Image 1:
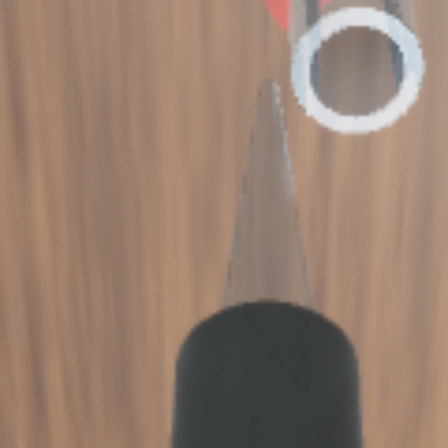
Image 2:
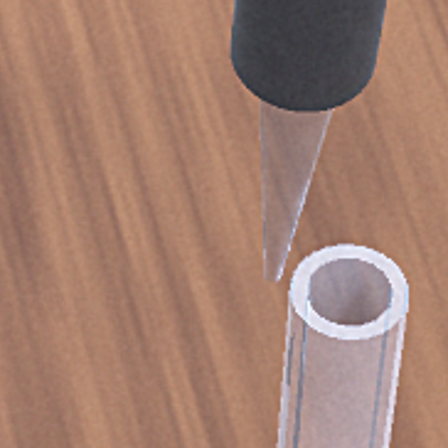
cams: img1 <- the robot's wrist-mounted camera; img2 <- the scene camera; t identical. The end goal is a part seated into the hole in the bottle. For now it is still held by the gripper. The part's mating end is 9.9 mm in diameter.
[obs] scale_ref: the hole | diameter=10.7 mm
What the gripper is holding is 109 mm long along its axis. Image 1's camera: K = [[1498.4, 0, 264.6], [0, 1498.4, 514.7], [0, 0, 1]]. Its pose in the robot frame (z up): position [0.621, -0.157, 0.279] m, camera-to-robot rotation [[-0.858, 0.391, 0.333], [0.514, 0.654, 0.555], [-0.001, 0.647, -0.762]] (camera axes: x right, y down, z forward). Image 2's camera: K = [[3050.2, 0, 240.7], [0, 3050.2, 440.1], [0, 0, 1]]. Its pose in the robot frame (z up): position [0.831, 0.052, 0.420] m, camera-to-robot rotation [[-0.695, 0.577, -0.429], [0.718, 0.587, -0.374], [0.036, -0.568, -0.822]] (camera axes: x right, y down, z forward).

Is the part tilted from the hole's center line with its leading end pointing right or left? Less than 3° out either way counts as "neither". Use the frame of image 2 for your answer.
neither
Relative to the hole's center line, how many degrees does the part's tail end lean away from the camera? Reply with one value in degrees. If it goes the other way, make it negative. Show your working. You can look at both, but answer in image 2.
If it were straight, the part would be seen about 38° from end-on
It's seen about 32° from end-on
Its tail end leans 38 - 32 = 6° closer to the camera, so its leading end points farther from the camera
Final answer: -6
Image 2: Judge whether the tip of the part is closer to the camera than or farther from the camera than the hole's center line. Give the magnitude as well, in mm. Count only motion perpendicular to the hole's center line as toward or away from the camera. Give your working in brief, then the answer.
Image 2: leading end at (272, 275), hole at (349, 291)
Image 1: leading end at (268, 87), hole at (357, 72)
Let g be the gap along the axis, d the offset away from image 2's camera, and s the offset to the right in image 2
s ≈ -9.7 mm
In image 2 it looks 1.0 mm out along the axis: 0.61 g + 0.79 d + 0.02 s = 1.0
In image 1 it looks 0.3 mm out along the axis: 0.41 g - 0.81 d + 0.43 s = 0.3
Solving: g = 5.5 mm, d = -2.7 mm
Final answer: 2.7 mm closer
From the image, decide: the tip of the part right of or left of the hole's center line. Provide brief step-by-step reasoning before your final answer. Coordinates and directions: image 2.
Leading end at (272, 275), hole at (349, 291)
Gap along the axis ≈ 5.5 mm
Pushed straight in, it lands at (270, 302)
Its miss has a component of 77.7 px left
Scale that way ≈ 8.04 px/mm
Offset = 77.7 / 8.04 = 9.7 mm
Final answer: Left
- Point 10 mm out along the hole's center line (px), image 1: (361, 111)
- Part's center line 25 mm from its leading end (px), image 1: (267, 223)
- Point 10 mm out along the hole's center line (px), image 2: (354, 241)
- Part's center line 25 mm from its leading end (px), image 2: (288, 162)
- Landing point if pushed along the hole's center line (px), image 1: (268, 66)
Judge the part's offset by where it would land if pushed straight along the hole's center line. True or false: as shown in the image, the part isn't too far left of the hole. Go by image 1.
False
